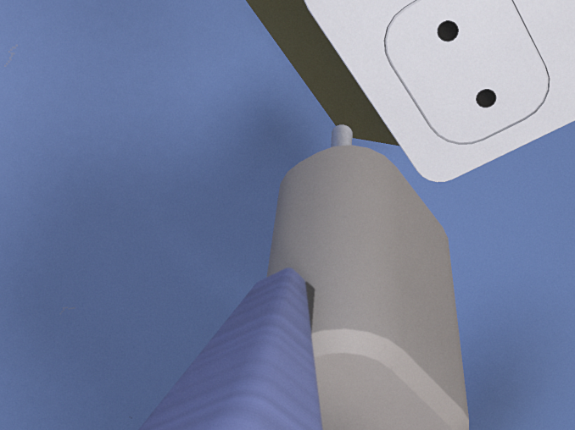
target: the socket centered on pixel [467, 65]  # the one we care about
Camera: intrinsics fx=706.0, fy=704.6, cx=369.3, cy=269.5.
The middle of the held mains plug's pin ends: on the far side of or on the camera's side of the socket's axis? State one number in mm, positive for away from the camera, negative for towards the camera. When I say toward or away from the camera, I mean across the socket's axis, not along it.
13.1
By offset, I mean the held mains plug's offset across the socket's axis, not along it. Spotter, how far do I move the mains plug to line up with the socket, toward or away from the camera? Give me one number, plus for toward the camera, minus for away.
+13.1 mm
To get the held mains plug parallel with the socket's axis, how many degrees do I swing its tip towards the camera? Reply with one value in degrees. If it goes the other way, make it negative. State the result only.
-6
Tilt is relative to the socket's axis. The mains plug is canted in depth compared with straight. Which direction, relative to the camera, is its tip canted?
Toward the camera
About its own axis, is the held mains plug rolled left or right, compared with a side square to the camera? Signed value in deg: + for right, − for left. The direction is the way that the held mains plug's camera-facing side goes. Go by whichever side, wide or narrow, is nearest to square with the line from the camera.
-33
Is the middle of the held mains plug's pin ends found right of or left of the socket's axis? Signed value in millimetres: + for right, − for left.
-21.3
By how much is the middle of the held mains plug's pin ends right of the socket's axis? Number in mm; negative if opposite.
-21.3
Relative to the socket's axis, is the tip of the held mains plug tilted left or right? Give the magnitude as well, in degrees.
Left, 5 deg
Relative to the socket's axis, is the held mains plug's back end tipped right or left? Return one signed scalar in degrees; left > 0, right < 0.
-5
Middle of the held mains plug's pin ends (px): (366, 162)
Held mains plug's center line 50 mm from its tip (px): (365, 340)
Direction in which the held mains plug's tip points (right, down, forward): [0.00, -0.71, 0.70]
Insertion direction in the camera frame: [0.08, -0.63, 0.77]
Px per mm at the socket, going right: 4.3
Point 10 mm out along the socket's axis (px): (468, 83)
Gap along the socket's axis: 24.5 mm
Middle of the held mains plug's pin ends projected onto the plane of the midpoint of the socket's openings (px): (375, 112)
